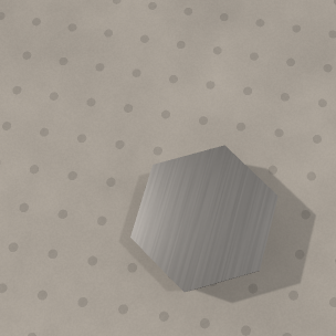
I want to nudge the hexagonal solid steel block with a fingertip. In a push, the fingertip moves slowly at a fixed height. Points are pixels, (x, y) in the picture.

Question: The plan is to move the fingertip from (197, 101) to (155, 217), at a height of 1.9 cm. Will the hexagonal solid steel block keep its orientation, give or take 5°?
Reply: No.
